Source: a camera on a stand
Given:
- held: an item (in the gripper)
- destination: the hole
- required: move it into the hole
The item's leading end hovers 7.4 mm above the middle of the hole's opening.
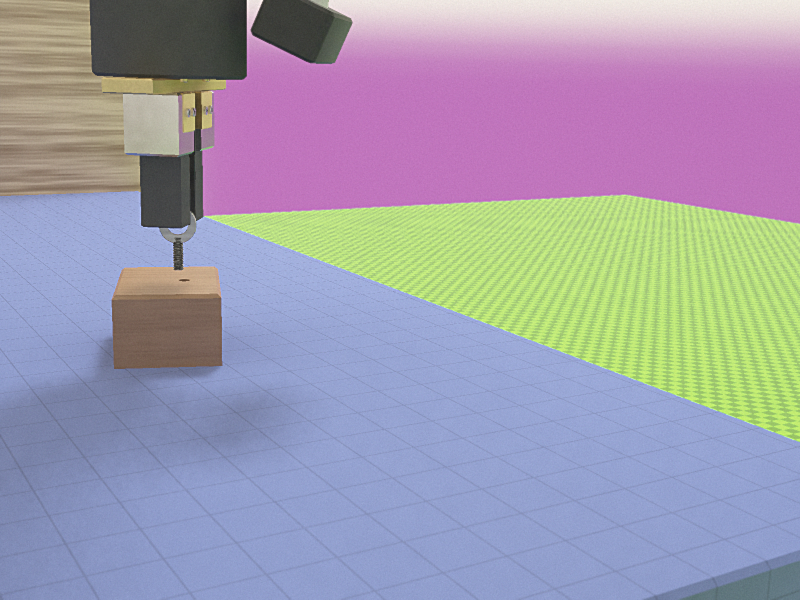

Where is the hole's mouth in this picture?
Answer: (184, 280)
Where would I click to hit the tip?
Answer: (178, 269)
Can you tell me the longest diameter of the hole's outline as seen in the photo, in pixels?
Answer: 11 px
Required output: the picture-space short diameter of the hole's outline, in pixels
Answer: 2 px
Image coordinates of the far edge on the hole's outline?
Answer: (184, 279)
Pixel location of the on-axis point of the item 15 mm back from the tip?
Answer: (177, 237)
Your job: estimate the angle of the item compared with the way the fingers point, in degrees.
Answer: 0°
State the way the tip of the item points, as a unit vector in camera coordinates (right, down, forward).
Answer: [-0.03, 0.98, 0.22]
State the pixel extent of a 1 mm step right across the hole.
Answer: 2.1
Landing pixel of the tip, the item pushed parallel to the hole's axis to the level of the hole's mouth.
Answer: (178, 285)
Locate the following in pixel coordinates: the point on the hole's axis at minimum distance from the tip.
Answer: (183, 264)
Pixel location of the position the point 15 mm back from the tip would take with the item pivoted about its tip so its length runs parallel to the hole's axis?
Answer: (177, 237)
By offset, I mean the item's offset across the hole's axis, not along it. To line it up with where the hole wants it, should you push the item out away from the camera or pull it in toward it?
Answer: Push out
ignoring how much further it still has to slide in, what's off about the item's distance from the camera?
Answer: it's too close
